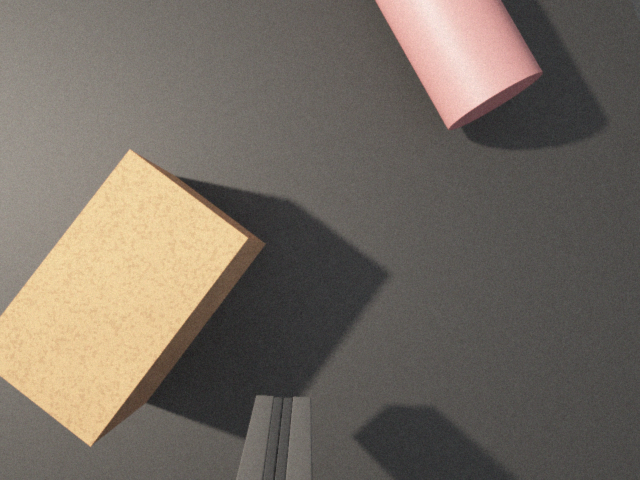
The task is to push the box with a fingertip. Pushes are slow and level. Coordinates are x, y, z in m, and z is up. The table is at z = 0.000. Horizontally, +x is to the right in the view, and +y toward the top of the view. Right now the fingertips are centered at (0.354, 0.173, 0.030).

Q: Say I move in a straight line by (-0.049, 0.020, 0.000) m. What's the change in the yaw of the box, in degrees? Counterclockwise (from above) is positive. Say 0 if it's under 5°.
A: -27

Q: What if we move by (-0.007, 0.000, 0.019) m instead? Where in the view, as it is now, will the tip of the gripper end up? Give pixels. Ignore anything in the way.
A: (251, 441)

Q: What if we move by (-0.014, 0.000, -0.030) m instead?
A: (253, 388)
